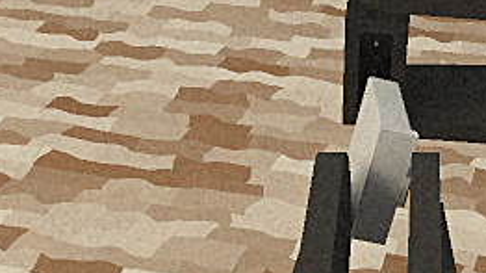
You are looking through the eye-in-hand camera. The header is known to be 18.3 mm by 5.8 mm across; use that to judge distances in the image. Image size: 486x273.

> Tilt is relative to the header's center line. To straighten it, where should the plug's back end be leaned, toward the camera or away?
It should be leaned away from the camera.
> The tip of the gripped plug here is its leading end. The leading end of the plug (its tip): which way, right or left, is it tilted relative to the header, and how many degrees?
Left, 6°
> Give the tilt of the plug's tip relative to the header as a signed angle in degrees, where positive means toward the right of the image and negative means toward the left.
-6°
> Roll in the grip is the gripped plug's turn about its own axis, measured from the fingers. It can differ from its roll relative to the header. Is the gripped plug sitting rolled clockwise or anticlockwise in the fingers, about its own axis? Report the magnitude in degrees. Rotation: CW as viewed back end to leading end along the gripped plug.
17° clockwise
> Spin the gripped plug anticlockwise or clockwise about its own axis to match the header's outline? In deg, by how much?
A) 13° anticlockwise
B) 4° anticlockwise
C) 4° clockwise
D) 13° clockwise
A
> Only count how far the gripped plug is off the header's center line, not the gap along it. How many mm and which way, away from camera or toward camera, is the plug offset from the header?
4.7 mm away from the camera.
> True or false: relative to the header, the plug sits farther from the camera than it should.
True
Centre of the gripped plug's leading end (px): (370, 125)
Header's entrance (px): (374, 76)
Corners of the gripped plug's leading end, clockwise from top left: (369, 75), (399, 82), (372, 172), (343, 166)
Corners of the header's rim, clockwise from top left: (360, 32), (393, 34), (387, 116), (356, 114)
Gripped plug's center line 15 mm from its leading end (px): (377, 160)
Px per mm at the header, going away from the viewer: 4.5
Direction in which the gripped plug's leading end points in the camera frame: [-0.13, -0.48, 0.87]
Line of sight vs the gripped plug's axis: 23°
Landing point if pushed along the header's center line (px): (373, 96)
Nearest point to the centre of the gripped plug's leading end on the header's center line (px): (372, 104)
